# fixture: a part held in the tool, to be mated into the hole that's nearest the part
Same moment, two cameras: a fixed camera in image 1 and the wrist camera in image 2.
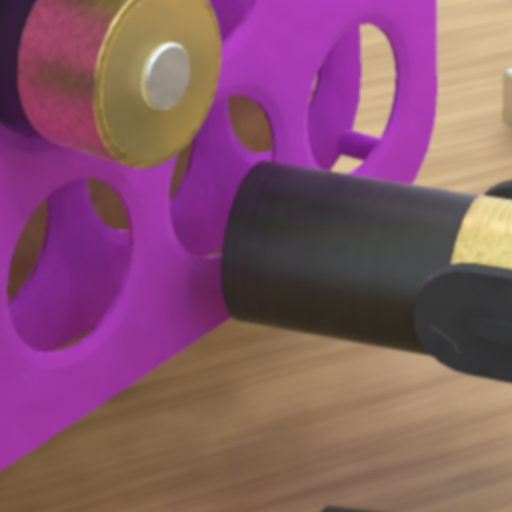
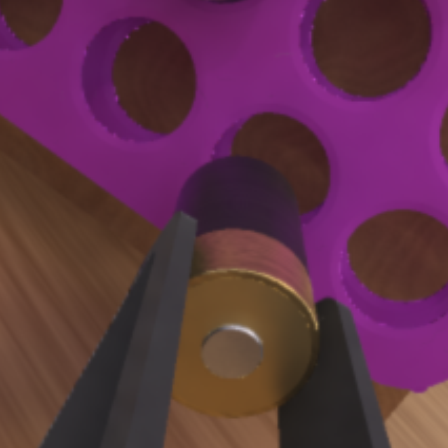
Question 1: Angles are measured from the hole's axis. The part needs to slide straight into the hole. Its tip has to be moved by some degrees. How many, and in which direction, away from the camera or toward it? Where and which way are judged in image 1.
14.8 degrees, away from the camera.
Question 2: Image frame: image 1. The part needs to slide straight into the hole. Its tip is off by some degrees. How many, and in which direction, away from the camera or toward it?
14.8 degrees, toward the camera.
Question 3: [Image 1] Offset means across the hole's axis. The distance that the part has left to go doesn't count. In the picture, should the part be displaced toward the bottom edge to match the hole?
No
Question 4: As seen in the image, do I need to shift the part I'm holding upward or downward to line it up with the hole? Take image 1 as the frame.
upward
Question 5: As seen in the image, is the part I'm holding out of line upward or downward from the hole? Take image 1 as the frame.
downward
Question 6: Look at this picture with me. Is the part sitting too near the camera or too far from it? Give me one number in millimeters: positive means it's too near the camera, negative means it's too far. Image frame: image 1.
-4.8 mm
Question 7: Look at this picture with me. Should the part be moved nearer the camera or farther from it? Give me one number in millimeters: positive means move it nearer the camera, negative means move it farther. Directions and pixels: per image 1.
+4.8 mm
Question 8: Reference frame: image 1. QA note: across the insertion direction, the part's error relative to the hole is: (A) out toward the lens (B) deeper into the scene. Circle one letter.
B
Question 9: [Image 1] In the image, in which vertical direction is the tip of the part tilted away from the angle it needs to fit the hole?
Down
